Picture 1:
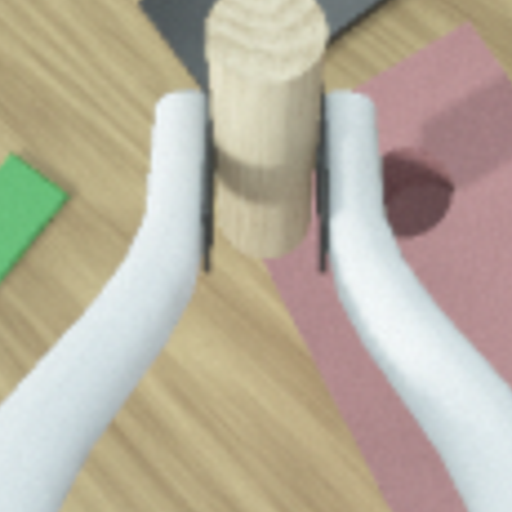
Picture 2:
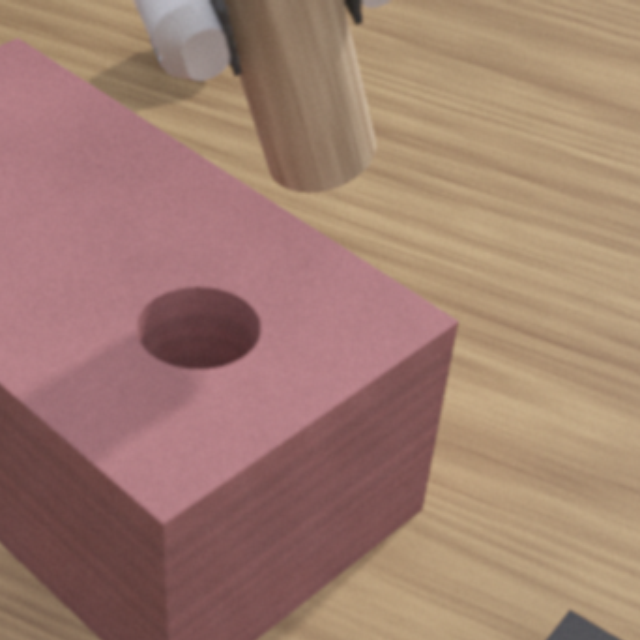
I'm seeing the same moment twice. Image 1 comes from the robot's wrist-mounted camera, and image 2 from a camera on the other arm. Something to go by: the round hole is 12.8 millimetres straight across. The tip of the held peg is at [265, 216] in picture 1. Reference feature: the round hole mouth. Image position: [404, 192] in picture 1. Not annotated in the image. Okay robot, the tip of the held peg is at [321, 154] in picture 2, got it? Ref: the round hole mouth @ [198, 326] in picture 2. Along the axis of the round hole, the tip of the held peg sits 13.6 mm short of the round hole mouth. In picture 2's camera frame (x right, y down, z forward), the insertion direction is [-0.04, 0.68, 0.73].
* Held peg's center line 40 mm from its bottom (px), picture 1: [266, 55]
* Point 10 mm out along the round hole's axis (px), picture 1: [388, 162]
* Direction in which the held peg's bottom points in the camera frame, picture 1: [-0.01, 0.48, 0.88]
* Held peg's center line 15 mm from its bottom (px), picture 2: [286, 28]
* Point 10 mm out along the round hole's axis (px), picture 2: [198, 248]
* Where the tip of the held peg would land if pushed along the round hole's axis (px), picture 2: [313, 262]
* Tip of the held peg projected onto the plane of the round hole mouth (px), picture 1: [296, 253]
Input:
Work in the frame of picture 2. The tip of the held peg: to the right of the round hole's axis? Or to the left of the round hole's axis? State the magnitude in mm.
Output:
Right, 11.7 mm
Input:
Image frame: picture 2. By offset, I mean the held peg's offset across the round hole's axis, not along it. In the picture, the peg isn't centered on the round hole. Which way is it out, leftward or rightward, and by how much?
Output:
Rightward, 11.7 mm
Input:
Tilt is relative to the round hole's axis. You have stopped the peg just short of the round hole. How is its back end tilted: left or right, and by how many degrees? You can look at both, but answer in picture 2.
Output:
Left, 16°
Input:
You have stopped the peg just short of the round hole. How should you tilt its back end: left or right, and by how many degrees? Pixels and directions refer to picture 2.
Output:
Right, 16°
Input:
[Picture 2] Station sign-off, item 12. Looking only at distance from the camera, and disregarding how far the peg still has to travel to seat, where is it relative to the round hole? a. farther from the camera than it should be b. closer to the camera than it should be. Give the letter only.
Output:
a
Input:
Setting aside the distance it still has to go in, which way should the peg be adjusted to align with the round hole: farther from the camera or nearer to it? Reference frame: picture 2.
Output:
Nearer
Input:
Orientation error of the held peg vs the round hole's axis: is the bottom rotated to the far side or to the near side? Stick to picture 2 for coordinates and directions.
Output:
Far side
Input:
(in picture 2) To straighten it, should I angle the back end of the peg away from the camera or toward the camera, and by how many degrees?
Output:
Away from the camera, 6 degrees
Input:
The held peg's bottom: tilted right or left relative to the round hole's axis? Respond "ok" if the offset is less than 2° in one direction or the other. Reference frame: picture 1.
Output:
Left
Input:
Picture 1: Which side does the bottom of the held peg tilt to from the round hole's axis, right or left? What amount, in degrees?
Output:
Left, 17°
